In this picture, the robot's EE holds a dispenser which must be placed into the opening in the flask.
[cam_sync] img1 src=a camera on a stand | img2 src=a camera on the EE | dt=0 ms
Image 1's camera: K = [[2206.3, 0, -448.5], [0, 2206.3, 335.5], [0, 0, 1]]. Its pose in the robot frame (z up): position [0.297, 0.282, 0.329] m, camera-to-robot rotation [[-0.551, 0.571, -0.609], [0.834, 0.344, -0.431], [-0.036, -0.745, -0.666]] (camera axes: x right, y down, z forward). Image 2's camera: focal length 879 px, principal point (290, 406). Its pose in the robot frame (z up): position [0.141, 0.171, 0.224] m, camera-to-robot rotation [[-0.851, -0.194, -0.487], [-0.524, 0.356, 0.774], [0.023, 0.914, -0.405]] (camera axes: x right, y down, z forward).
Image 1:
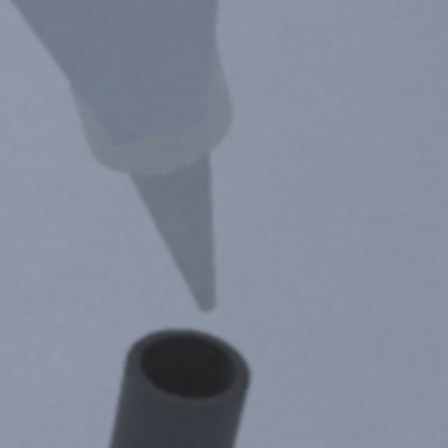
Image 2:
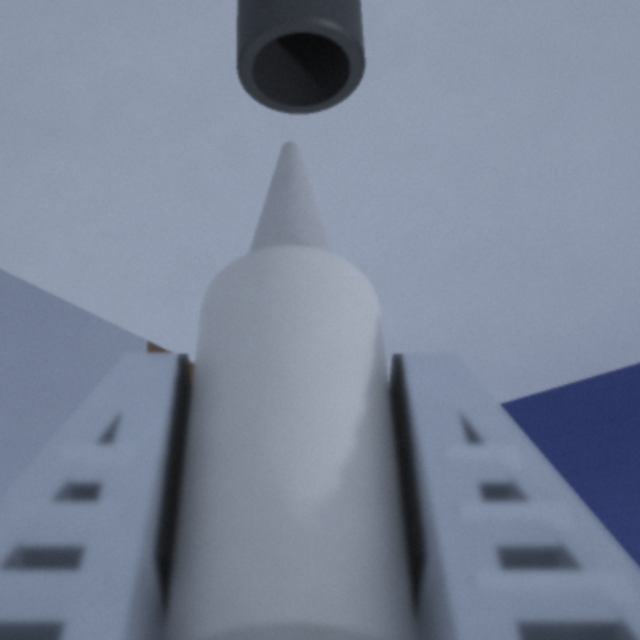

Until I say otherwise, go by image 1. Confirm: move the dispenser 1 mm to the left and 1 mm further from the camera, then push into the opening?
Not yet. Tilt the dispenser's tail end 18.4° to the right and 7.6° further from the camera, pivoting on its tip. Then make that move, and push it straight in.
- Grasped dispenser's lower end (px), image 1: (207, 305)
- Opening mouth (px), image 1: (188, 366)
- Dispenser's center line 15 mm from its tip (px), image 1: (182, 211)
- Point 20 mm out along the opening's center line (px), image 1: (215, 235)
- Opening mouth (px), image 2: (301, 71)
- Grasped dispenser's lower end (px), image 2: (290, 150)
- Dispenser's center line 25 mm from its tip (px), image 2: (290, 299)
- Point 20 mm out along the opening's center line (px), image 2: (306, 219)
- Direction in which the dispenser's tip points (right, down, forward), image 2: [0.00, -0.72, 0.69]
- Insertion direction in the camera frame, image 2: [-0.02, -0.91, 0.40]
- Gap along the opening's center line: 11 mm
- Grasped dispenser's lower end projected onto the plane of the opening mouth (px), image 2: (288, 73)
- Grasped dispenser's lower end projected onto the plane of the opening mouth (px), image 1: (192, 375)

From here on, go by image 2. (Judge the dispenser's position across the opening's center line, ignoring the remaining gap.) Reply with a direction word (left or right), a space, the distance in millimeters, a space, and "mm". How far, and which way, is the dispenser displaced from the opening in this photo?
left 1 mm

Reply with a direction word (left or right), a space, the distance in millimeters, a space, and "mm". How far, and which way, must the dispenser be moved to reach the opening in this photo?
right 1 mm
